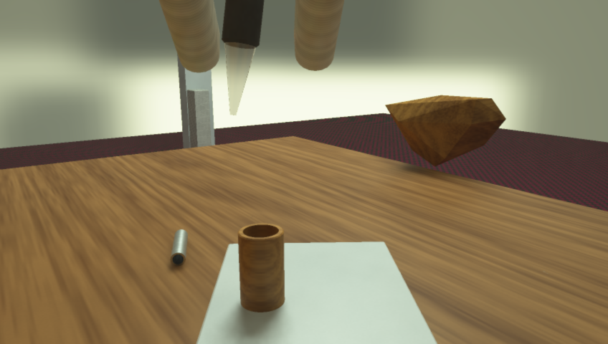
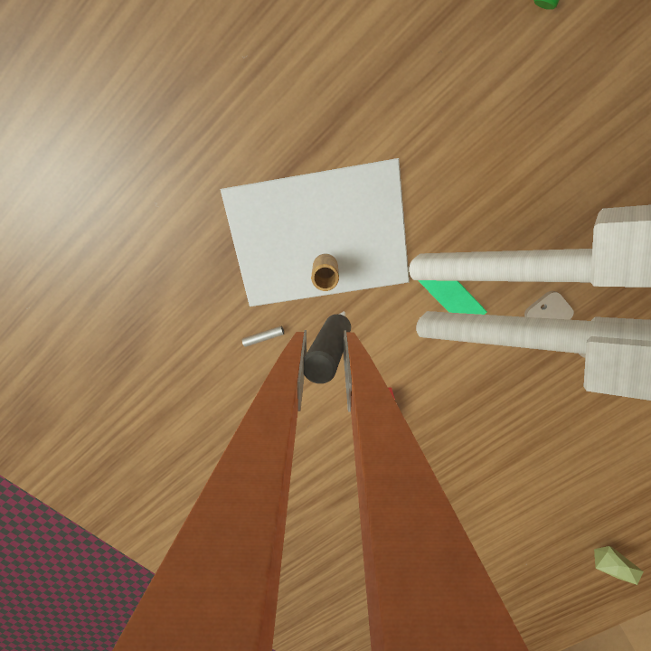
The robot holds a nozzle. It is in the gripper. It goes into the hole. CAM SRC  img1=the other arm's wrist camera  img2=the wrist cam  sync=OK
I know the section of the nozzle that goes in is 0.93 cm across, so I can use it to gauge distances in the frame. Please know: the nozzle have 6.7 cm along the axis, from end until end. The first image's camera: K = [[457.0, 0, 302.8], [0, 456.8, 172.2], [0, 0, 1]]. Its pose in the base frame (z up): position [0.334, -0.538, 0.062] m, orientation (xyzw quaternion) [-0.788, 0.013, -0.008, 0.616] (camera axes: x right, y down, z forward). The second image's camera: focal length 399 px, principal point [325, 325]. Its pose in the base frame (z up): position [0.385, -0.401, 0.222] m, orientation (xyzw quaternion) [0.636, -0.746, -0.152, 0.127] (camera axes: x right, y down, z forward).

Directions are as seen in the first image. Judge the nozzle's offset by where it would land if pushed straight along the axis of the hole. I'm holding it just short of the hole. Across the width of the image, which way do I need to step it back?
To the right.

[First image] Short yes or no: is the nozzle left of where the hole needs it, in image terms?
Yes

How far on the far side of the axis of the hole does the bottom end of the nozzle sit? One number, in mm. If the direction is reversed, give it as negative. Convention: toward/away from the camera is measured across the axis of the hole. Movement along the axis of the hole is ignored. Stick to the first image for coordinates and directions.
-7.4

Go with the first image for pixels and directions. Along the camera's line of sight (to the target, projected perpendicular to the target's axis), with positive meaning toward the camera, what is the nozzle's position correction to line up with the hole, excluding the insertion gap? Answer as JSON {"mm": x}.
{"mm": -7.4}

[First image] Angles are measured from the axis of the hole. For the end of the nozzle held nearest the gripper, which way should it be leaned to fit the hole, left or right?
left

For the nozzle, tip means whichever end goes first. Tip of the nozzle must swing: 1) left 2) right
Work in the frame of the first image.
2

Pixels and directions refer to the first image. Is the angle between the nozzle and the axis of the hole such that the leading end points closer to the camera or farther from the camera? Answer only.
Closer

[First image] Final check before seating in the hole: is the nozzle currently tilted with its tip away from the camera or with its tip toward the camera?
It is tilted with its tip 7° toward the camera.

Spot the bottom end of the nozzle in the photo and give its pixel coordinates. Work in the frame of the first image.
[232, 115]

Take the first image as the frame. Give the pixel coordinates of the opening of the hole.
[260, 230]

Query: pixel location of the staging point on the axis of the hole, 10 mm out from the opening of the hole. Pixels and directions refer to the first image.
[260, 203]

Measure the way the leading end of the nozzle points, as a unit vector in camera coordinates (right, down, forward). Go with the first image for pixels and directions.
[-0.12, 0.99, 0.10]

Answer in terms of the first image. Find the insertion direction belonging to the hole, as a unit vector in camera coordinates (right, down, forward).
[0.00, 0.97, 0.24]

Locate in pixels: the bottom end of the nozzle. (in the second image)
[344, 313]

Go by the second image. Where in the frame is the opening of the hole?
[325, 278]

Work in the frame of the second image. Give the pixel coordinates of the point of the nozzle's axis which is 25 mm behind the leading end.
[336, 329]

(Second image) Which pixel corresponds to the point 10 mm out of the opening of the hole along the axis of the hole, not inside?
[325, 283]

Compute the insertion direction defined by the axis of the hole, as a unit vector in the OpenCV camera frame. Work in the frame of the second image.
[0.00, -0.39, 0.92]

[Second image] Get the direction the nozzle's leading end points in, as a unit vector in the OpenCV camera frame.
[0.16, -0.29, 0.94]

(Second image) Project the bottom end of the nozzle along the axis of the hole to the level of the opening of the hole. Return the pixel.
[341, 287]

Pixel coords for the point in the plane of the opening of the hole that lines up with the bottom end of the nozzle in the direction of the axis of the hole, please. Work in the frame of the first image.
[237, 240]

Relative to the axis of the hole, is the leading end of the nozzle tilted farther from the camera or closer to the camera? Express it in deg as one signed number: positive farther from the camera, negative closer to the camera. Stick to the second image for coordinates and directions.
6

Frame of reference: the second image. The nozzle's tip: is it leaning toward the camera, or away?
away
